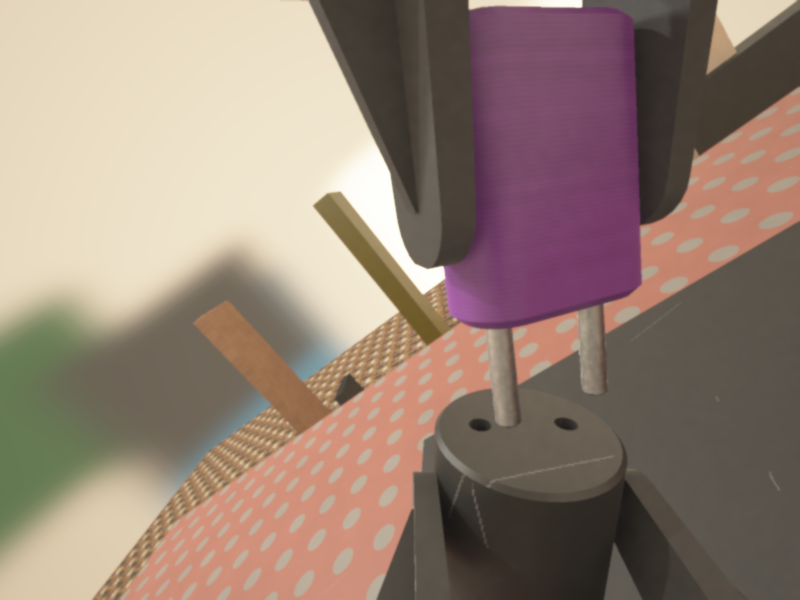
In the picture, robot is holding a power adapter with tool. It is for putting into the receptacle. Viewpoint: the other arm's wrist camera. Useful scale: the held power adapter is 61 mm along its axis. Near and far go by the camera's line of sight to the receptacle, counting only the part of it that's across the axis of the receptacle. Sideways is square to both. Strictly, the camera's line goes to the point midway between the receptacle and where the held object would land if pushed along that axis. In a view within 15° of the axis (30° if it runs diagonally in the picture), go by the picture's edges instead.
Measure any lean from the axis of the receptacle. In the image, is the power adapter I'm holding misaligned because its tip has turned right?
Yes
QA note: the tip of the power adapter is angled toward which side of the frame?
Right
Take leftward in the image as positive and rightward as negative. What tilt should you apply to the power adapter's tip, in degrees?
9°
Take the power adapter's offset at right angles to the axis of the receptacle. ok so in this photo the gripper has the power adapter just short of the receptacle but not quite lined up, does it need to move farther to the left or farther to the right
farther to the left
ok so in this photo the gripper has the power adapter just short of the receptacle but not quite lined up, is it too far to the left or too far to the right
too far to the right
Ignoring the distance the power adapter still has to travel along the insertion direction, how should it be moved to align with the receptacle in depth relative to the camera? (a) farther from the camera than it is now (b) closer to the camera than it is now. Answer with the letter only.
a
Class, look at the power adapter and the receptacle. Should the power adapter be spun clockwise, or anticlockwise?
clockwise
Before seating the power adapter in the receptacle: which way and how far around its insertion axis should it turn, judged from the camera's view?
clockwise 20°
